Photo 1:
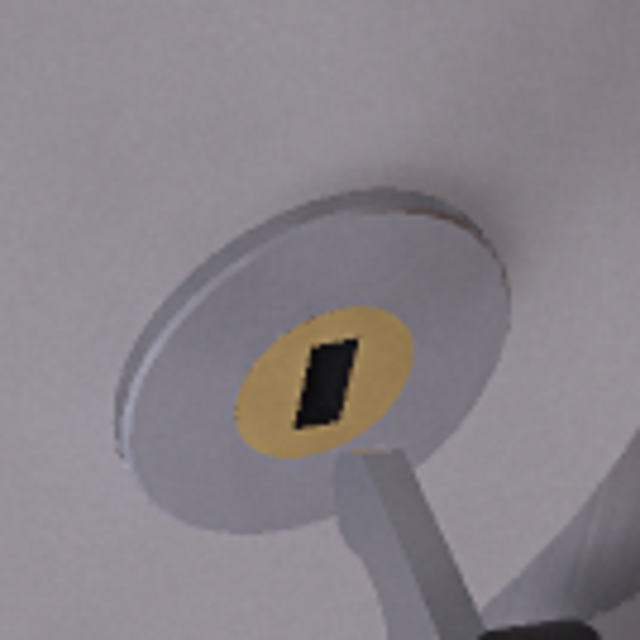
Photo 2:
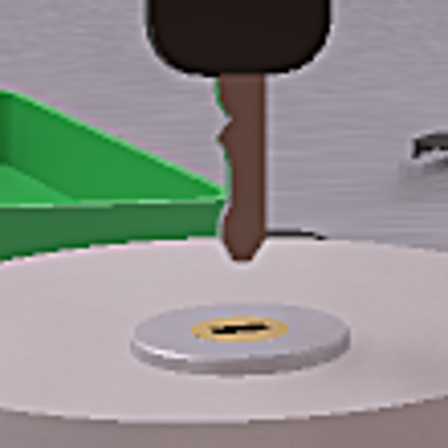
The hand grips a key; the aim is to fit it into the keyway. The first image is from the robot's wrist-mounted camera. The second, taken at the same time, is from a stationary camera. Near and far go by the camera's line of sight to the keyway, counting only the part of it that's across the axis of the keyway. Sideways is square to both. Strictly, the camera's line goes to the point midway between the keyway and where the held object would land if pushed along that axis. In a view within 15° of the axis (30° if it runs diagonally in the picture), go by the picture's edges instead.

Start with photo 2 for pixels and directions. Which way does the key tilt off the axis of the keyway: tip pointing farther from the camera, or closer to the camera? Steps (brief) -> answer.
If it were straight, the key would be seen about 77° from end-on
It's seen about 84° from end-on
Its rear end leans 84 - 77 = 7° farther from the camera, so its tip points closer to the camera
So: Closer

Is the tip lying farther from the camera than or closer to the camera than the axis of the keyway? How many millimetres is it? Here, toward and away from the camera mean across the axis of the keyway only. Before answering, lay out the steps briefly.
Photo 2: tip at (240, 262), keyway at (239, 329)
Photo 1: tip at (355, 461), keyway at (325, 384)
Let g be the gap along the axis, d the offset away from photo 2's camera, and s the offset to the right in photo 2
s ≈ 0.2 mm
In photo 2 it looks 8.1 mm out along the axis: 0.97 g + 0.25 d = 8.1
In photo 1 it looks 5.1 mm out along the axis: 0.74 g - 0.5 d - 0.45 s = 5.1
Solving: g = 8.0 mm, d = 1.4 mm
So: Farther, 1.4 mm

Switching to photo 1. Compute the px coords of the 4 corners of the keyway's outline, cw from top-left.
(311, 346), (359, 336), (339, 421), (292, 430)

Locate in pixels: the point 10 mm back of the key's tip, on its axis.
(402, 570)

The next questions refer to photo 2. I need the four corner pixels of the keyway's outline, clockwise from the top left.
(208, 328), (263, 323), (271, 330), (215, 335)

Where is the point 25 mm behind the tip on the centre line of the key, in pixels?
(238, 50)

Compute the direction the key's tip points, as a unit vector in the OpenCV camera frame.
[0.02, 0.95, 0.30]

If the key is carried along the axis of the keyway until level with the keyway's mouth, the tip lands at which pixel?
(240, 326)

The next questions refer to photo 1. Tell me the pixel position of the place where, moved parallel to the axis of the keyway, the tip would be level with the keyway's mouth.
(308, 381)
